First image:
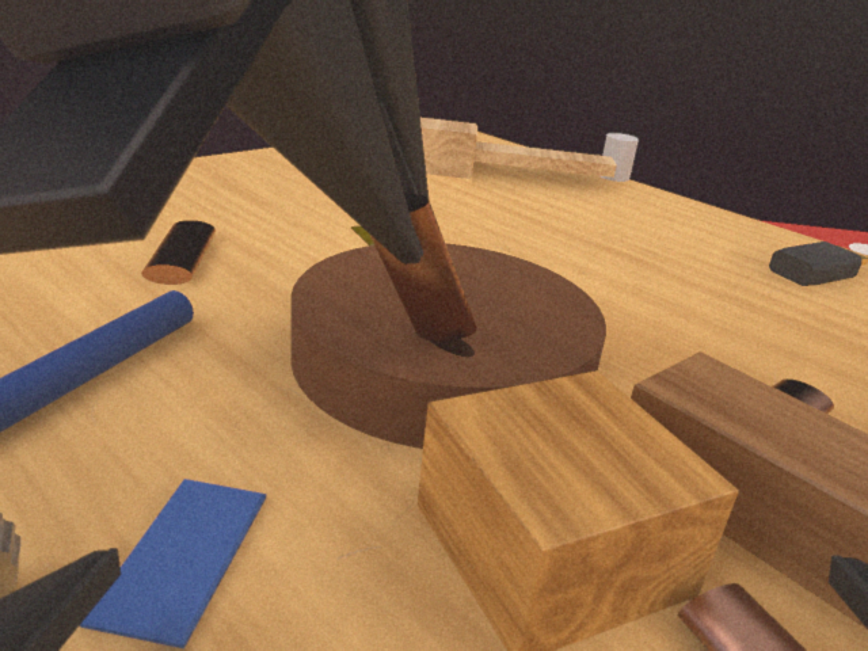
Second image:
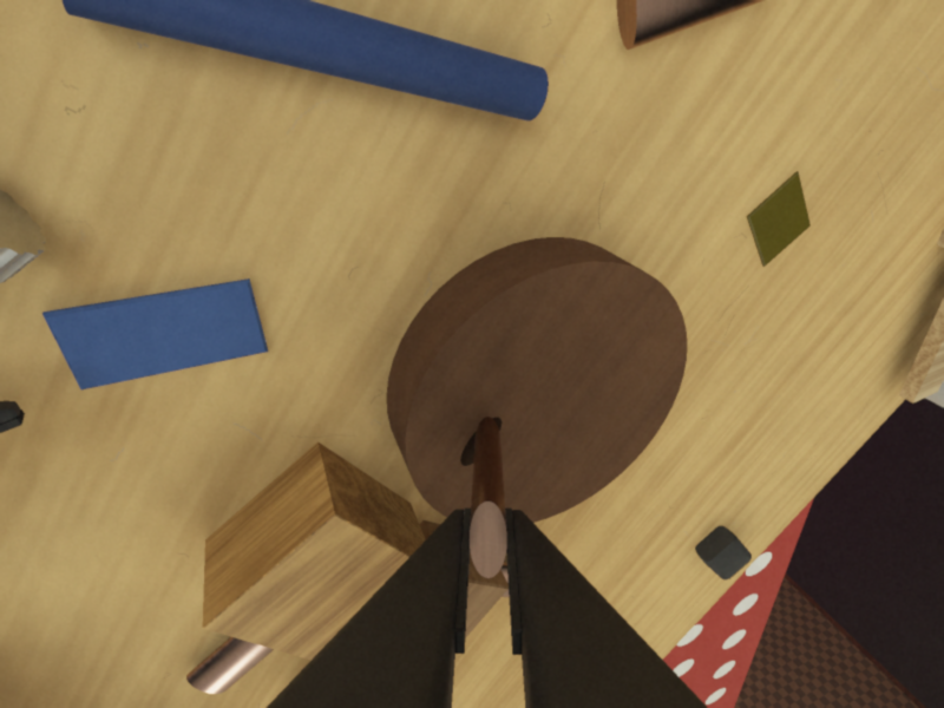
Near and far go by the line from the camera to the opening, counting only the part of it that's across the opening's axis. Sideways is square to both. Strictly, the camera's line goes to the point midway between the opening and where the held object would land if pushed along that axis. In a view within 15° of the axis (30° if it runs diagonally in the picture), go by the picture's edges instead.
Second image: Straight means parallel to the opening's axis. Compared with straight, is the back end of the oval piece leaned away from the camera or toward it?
Toward the camera
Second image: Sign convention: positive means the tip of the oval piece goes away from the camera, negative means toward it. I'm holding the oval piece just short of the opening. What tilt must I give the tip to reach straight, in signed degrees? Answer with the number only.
-26.8
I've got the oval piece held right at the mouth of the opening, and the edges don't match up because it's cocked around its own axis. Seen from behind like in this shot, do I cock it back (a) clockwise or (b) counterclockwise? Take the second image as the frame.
a
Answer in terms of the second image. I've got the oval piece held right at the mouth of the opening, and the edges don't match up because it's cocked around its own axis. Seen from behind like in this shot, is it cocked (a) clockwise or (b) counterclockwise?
b
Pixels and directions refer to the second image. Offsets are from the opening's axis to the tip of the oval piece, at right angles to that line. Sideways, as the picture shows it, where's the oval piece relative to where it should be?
Too far right
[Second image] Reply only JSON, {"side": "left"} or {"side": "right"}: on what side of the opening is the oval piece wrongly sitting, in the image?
{"side": "right"}
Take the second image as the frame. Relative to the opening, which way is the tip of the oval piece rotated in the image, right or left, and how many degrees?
Right, 13.3 degrees
